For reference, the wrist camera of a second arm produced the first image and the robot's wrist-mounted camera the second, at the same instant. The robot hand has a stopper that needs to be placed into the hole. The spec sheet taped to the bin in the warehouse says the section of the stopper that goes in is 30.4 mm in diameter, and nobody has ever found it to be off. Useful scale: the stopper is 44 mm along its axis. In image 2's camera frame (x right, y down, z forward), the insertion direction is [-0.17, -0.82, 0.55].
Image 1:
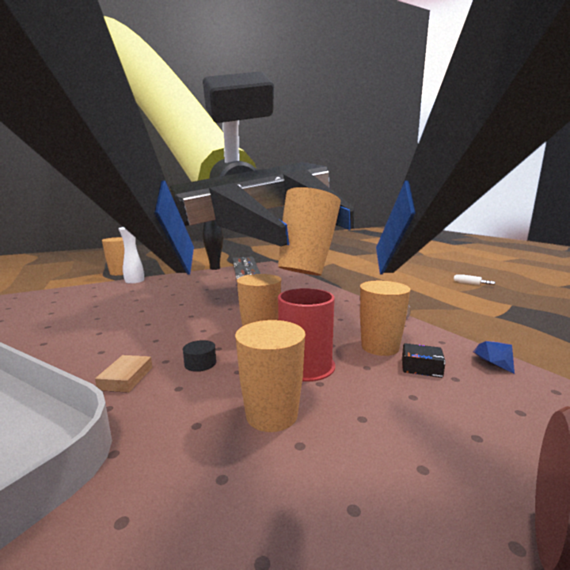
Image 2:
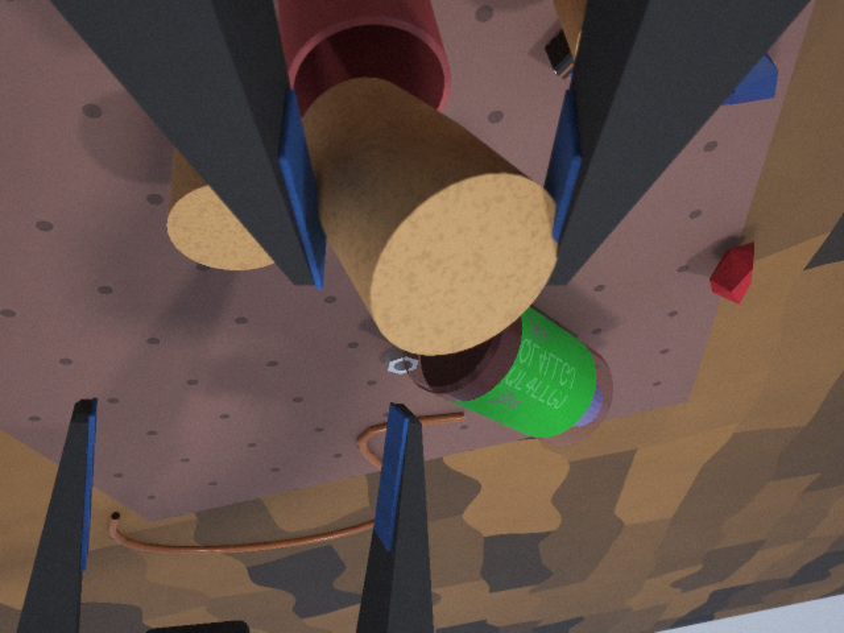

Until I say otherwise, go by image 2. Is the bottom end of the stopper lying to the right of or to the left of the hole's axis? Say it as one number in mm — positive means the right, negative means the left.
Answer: -3.9
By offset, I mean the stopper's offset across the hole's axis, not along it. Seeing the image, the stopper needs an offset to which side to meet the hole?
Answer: The right
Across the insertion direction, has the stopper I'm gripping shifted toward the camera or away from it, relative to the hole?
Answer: It has shifted toward the camera.
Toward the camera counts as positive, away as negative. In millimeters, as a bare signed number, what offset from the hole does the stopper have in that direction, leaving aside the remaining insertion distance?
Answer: 1.1
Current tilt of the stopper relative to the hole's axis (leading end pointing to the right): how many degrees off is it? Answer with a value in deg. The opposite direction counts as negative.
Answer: -18
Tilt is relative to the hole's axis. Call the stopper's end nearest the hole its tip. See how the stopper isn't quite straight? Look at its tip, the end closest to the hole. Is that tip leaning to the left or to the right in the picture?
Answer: Left
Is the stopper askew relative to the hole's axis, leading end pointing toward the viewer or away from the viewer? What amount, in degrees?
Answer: away, 13 degrees
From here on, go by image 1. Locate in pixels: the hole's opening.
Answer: (306, 296)
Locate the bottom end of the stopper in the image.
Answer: (299, 271)
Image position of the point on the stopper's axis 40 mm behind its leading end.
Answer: (312, 204)
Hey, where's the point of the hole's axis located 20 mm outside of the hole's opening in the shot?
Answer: (306, 263)
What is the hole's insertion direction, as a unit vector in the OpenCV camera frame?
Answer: [0.01, 0.96, 0.28]
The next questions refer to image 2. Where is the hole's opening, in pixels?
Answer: (370, 91)
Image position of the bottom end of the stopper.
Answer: (359, 143)
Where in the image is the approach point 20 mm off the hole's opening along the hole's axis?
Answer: (382, 160)
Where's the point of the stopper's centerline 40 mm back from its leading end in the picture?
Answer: (457, 256)
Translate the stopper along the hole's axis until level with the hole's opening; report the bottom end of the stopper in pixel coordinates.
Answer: (350, 90)
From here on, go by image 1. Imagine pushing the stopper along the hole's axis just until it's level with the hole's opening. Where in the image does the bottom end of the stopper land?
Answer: (299, 296)
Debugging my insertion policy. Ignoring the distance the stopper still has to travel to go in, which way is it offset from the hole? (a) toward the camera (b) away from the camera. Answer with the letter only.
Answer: a
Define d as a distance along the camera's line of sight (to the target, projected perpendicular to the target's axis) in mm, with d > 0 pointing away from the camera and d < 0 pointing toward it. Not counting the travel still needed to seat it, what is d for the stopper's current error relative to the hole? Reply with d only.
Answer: -0.7
